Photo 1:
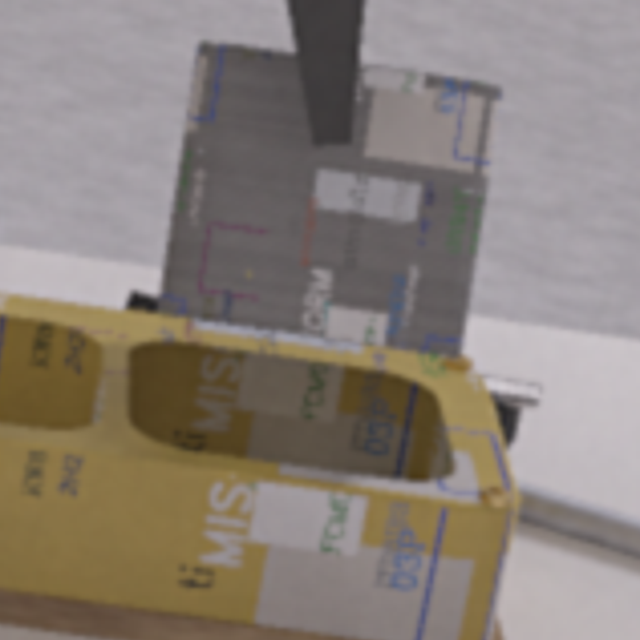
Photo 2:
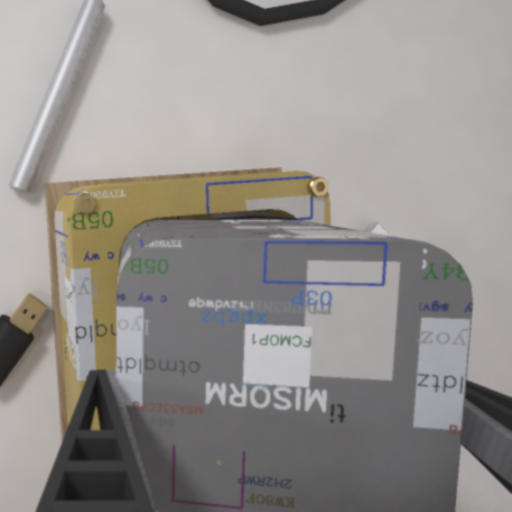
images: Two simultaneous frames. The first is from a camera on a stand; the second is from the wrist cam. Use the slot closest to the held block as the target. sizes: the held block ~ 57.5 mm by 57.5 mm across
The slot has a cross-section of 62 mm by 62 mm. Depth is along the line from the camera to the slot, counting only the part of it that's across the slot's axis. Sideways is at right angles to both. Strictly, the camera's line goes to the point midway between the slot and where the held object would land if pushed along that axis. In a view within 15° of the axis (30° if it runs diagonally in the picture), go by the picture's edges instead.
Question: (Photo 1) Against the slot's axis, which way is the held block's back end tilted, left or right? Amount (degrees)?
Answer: left, 2°
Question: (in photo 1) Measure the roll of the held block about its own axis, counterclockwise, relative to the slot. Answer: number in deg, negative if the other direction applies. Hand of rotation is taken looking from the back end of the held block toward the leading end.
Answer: -3
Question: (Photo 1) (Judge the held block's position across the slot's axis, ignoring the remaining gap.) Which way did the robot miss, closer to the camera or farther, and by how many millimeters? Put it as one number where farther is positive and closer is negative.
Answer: +5.7 mm
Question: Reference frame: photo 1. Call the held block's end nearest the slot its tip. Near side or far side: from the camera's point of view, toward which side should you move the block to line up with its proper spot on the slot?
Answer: Near side
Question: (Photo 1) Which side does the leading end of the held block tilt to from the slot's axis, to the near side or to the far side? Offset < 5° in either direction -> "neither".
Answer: near side
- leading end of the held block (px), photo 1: (305, 332)
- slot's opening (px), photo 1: (288, 408)
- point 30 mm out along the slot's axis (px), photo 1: (314, 261)
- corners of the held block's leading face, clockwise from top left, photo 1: (156, 306), (441, 349), (466, 360), (156, 313)
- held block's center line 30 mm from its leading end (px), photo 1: (328, 178)
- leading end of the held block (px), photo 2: (222, 320)
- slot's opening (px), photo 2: (217, 311)
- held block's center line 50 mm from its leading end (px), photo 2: (276, 395)
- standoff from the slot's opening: 13.9 mm
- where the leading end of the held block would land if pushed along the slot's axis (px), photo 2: (200, 309)
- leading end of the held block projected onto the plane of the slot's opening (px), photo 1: (292, 399)
